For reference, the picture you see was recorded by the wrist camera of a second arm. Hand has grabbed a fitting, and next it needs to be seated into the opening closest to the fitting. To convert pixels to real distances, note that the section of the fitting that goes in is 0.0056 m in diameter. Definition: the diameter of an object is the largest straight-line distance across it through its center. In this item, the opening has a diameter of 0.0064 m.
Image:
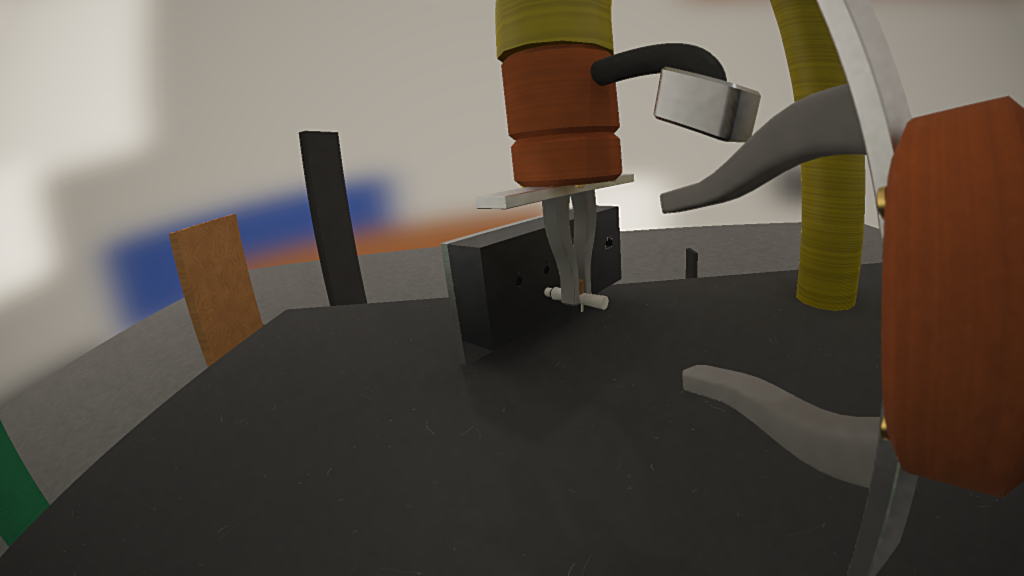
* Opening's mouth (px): (519, 281)
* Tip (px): (547, 291)
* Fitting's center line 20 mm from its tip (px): (572, 296)
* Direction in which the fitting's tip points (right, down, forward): [-0.73, -0.14, 0.67]
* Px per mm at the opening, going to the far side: 1.0
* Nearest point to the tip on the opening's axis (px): (547, 286)
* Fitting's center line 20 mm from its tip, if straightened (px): (572, 296)
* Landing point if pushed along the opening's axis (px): (519, 286)
